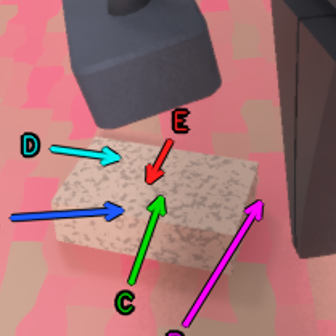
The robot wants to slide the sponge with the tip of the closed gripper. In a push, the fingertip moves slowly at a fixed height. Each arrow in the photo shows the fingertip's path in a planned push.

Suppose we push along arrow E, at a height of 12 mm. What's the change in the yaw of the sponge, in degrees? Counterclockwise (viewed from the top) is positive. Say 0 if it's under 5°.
16
